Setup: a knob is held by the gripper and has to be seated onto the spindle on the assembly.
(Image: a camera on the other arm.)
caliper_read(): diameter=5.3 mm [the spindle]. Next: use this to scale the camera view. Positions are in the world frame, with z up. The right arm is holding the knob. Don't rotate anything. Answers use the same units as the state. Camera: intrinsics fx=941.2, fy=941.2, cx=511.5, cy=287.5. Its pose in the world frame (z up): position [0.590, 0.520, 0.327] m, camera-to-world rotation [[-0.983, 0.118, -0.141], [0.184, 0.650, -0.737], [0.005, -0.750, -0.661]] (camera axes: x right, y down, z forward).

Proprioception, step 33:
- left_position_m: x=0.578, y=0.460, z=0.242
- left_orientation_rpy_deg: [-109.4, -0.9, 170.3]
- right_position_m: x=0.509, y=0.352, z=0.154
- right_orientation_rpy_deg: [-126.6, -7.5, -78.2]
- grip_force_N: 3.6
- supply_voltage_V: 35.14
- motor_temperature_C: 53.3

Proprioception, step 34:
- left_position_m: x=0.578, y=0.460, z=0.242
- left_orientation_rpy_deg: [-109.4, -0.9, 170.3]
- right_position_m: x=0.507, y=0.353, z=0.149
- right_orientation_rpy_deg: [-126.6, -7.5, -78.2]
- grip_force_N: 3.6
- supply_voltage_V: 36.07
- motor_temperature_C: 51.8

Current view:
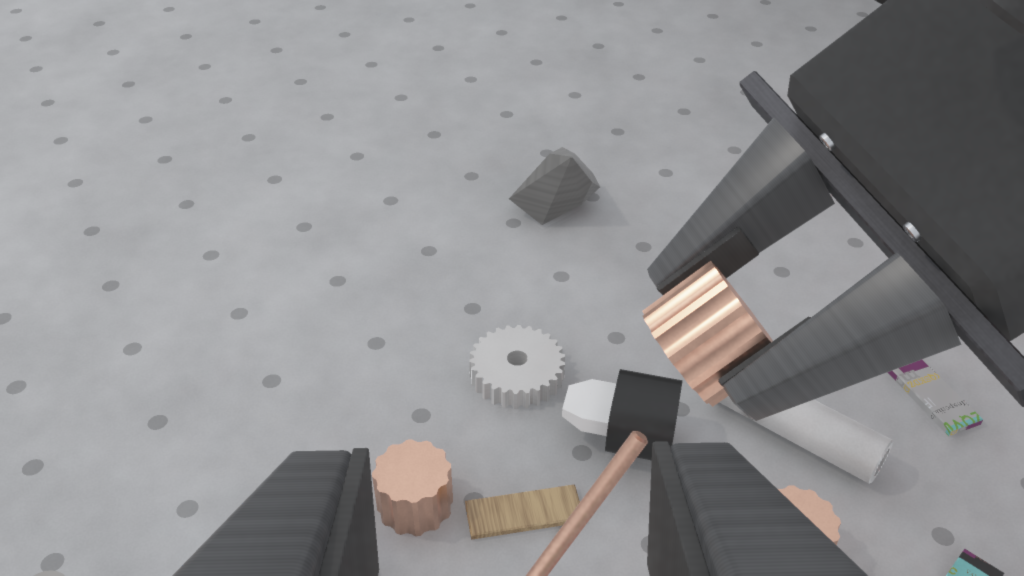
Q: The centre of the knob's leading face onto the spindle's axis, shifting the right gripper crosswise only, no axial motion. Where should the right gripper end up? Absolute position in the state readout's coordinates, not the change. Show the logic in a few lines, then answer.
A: Now at x=0.507, y=0.353, z=0.149
Move by x=-0.006, y=-0.002, z=-0.005
x: 0.507 - 0.006 = 0.501
y: 0.353 - 0.002 = 0.351
z: 0.149 - 0.005 = 0.144
Final answer: x=0.501, y=0.351, z=0.144
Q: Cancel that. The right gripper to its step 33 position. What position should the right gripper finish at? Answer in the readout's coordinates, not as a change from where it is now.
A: x=0.509, y=0.352, z=0.154
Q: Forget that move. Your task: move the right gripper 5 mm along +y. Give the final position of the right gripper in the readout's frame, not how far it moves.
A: x=0.507, y=0.358, z=0.149
